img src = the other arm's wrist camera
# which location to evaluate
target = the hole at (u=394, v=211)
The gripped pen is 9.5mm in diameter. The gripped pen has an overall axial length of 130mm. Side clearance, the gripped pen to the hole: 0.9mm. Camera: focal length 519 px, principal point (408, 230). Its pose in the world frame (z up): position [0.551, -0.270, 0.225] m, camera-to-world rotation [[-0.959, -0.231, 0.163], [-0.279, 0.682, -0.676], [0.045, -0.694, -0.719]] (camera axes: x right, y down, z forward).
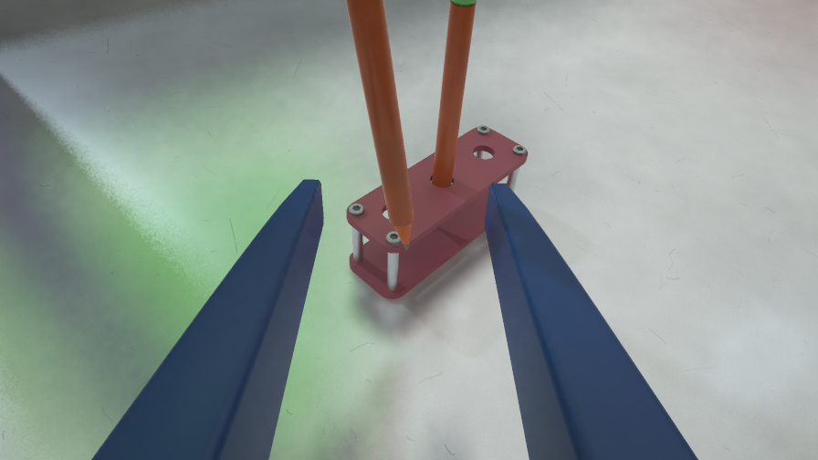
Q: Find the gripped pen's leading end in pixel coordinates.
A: (406, 249)
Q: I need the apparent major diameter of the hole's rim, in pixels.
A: 25
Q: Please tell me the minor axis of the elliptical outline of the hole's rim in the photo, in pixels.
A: 17
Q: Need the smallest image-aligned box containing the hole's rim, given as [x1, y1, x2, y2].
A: [381, 202, 407, 220]
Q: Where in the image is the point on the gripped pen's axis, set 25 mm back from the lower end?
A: (399, 206)
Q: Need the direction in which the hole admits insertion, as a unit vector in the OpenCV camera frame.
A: [-0.04, 0.69, 0.72]
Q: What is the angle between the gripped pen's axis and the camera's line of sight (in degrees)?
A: 39
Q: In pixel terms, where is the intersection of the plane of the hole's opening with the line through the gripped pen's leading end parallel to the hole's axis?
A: (406, 260)
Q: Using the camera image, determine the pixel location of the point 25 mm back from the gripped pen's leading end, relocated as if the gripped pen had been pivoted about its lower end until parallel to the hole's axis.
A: (409, 203)
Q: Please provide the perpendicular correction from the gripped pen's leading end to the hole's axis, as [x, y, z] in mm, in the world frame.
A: [13.1, -25.9, 0.0]
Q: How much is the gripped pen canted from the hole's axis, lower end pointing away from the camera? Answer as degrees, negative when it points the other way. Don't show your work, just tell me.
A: +4
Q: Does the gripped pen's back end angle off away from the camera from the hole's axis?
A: no
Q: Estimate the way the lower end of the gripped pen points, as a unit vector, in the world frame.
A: [-0.12, -0.10, -0.99]
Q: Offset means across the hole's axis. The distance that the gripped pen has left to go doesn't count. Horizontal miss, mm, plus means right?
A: 6.0 mm
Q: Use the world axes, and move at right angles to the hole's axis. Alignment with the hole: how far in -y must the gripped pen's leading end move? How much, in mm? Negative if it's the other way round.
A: +25.9
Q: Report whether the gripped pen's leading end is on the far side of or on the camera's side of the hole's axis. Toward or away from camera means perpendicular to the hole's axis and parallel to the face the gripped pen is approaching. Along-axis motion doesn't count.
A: camera's side
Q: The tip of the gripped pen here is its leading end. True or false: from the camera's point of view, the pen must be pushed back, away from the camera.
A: True
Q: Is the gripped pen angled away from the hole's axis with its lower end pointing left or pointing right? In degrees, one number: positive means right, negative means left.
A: +8
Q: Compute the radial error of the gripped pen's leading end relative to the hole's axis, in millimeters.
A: 29.0
